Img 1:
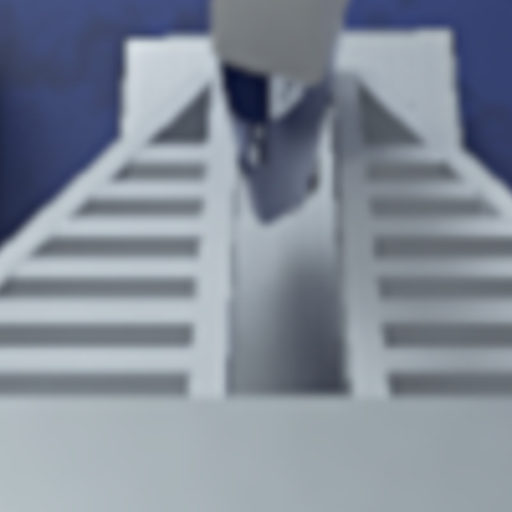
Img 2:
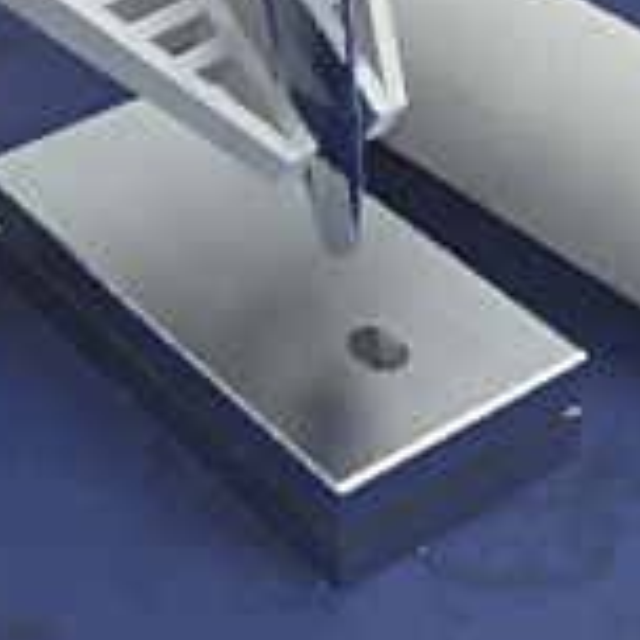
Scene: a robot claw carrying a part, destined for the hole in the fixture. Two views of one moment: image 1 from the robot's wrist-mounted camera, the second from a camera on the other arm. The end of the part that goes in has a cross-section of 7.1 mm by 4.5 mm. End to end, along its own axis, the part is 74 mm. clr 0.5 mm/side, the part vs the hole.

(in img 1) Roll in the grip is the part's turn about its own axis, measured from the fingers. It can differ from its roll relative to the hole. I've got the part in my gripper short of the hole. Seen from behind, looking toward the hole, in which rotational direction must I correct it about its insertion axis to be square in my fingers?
Counter-clockwise

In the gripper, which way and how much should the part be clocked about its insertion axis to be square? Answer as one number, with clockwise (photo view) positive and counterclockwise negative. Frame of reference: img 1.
-18°

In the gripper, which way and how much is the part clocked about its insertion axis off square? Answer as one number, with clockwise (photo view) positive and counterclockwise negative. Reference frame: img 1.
18°

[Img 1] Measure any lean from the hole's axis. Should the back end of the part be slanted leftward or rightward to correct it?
It should be slanted leftward.

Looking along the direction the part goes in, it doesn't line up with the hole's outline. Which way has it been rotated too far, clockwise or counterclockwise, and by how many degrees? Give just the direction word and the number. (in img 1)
clockwise 18

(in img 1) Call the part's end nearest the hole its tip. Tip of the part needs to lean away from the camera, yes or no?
No

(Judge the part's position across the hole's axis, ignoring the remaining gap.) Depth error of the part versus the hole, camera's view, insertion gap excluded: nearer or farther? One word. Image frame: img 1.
nearer

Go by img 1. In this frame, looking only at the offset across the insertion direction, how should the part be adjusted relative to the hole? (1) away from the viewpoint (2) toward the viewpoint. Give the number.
1

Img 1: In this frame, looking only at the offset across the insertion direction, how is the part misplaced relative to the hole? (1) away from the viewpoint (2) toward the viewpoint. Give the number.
2
